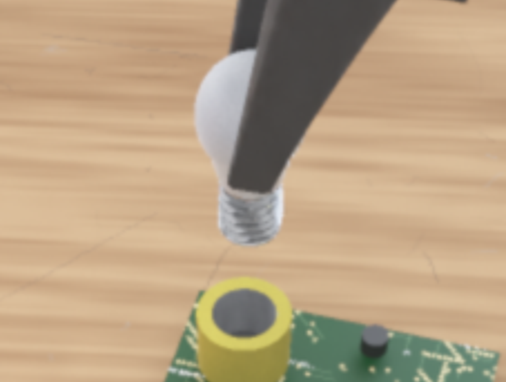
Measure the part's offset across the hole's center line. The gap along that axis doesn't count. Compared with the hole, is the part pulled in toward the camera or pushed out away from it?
Pushed out

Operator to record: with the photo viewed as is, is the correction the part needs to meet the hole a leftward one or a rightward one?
Leftward

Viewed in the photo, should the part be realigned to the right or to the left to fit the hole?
Left

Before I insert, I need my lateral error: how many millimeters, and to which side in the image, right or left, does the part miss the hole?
1 mm, right
